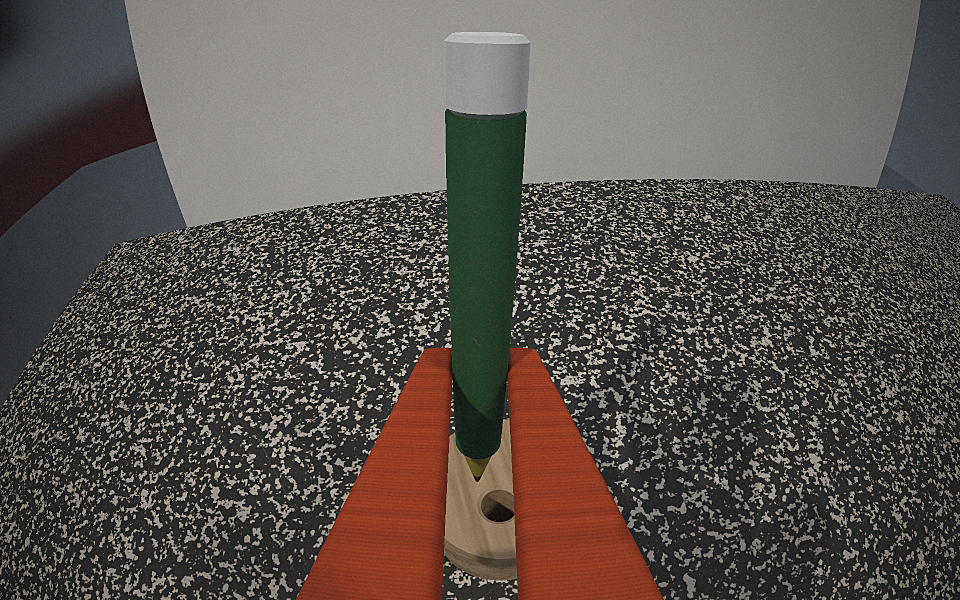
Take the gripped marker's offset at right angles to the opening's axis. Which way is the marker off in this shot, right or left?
It's off to the left.
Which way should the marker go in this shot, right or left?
It should go right.
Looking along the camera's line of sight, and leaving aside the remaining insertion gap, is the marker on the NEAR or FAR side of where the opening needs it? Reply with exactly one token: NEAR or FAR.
NEAR
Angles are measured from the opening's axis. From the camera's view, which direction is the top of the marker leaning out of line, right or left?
Right
